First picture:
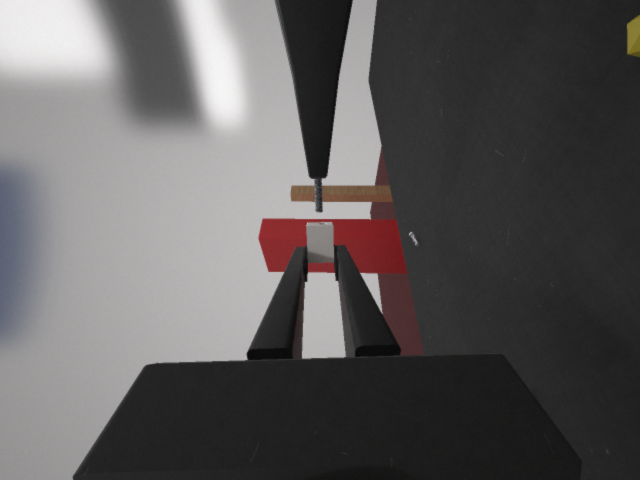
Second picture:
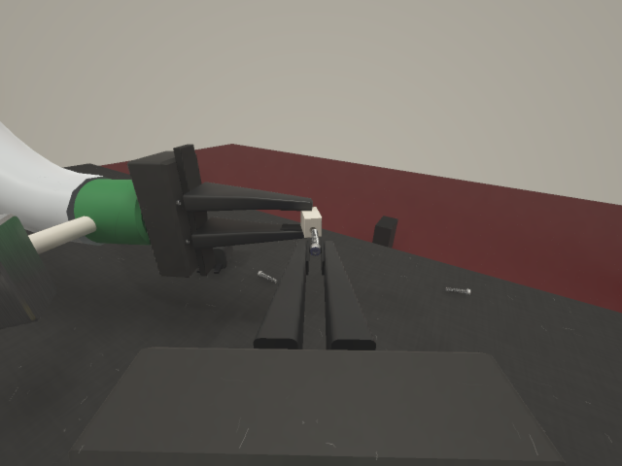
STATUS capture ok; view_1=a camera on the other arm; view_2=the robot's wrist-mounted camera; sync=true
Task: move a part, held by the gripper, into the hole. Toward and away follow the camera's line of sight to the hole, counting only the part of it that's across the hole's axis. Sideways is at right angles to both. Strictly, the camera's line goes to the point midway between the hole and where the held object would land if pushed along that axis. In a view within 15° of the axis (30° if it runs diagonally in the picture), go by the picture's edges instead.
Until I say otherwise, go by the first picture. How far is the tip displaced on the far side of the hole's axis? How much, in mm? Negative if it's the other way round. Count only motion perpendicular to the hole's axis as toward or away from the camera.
0.0
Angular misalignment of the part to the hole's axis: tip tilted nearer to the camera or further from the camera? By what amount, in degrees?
10° further
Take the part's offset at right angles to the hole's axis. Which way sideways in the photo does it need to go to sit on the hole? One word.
right
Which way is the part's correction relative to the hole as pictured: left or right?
Right
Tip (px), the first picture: (319, 211)
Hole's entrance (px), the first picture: (322, 223)
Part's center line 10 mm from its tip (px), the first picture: (318, 195)
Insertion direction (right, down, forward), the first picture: [0.03, 0.98, 0.21]
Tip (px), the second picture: (314, 231)
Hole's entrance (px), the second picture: (312, 230)
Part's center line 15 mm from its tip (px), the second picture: (315, 241)
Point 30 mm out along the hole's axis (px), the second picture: (320, 248)
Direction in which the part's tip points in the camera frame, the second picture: [0.00, -0.44, 0.90]
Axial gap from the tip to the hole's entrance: 7.6 mm
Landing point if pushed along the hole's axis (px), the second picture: (312, 227)
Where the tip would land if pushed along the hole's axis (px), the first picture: (319, 223)
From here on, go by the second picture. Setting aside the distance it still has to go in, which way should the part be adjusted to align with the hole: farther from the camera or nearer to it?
Farther
